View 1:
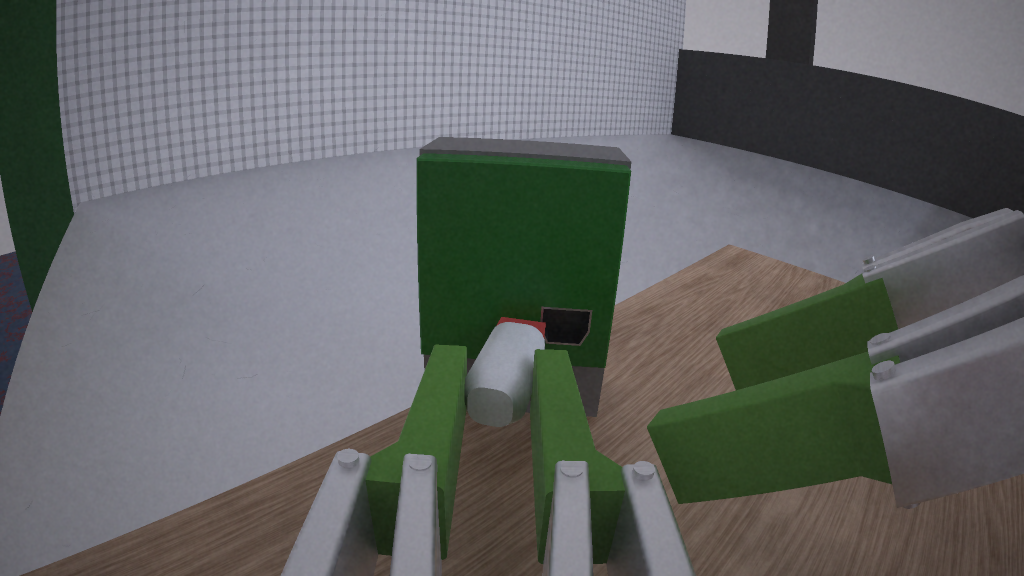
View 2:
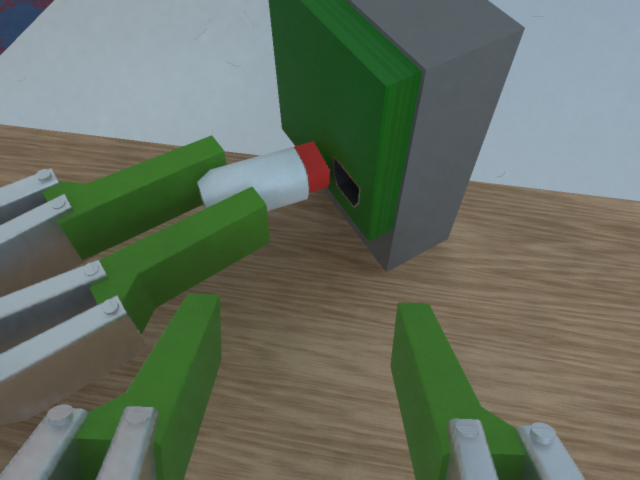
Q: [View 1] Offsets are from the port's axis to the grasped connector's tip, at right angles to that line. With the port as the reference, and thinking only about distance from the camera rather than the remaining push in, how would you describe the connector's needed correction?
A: Closer to the camera
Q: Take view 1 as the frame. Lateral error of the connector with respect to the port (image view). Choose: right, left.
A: Left
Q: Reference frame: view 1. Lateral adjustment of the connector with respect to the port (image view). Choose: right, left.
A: Right
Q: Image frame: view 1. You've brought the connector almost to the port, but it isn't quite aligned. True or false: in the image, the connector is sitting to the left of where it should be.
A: True
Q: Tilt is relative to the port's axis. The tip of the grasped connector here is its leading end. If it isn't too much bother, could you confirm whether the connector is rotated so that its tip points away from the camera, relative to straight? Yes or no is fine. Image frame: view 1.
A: Yes
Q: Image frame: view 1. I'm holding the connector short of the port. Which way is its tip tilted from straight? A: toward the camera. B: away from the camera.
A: B
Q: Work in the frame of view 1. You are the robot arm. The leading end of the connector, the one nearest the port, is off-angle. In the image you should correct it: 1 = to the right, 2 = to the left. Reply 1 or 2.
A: 2
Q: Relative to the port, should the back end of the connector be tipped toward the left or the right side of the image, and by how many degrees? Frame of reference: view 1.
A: Toward the right side, 8 degrees
